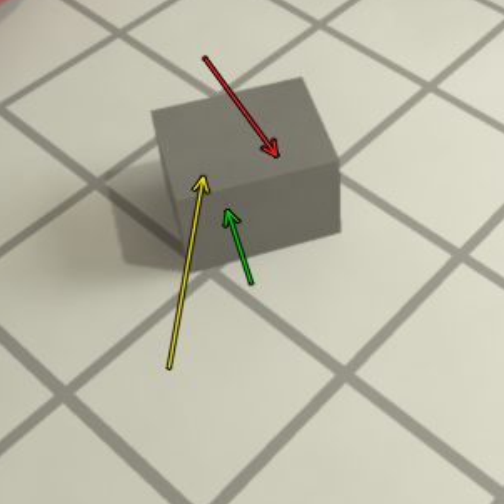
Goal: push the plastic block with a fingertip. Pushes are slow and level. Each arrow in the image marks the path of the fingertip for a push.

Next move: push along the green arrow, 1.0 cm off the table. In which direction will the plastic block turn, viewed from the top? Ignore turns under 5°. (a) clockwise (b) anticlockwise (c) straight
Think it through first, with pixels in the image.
The push goes from [251, 283] to [227, 210].
In the image, it goes mostly up.
The center of mass is at [247, 172]. Projected to the push's height, it's at [249, 188].
The push's line passes left of the center of mass.
Pushing up, left of the center of mass, turns it clockwise.
Answer: a
